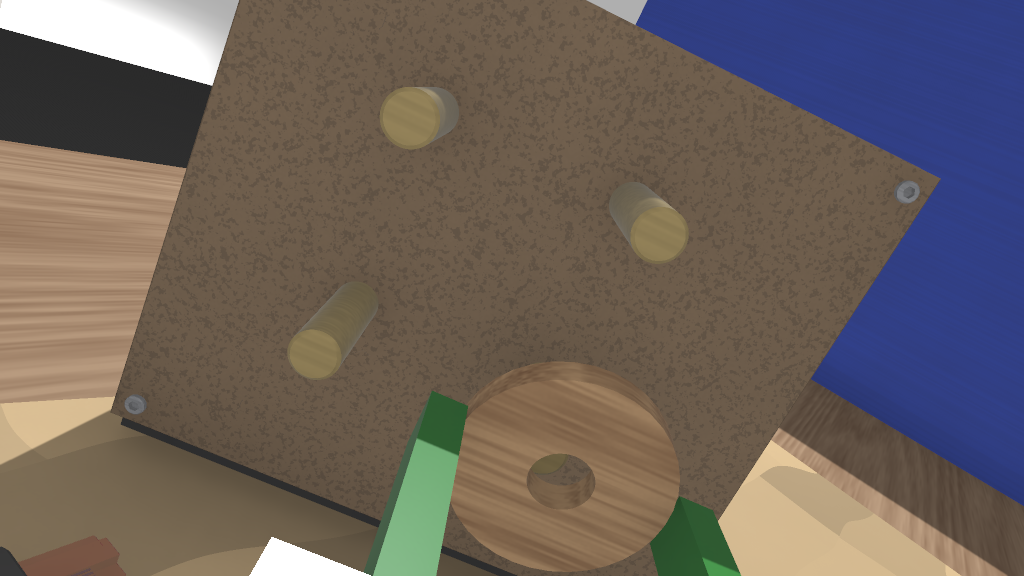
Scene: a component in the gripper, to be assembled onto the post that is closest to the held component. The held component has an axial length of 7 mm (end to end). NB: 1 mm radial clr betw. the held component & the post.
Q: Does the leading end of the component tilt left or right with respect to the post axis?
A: Right

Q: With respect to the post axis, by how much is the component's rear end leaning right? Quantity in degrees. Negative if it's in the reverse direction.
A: -3

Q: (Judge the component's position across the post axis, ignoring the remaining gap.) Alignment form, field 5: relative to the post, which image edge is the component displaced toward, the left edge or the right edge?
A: Right edge

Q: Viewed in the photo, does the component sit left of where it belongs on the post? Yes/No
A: No

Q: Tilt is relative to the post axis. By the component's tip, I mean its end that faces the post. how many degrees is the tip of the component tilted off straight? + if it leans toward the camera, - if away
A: +5°

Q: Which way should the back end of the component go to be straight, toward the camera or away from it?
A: Toward the camera, by 5°.

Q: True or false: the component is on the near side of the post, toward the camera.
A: True

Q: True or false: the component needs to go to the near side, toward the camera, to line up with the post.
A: False
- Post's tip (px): (542, 453)
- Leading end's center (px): (561, 458)
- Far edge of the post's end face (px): (544, 473)
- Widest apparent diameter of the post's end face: 45 px
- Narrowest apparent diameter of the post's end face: 40 px
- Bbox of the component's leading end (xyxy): [450, 361, 672, 545]
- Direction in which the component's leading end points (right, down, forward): [0.07, -0.38, 0.92]
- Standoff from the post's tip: 0.34 cm
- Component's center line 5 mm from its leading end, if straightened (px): (562, 474)
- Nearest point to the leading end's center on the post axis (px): (543, 463)
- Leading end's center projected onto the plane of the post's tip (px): (560, 449)
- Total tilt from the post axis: 6 deg
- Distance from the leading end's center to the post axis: 0.34 cm
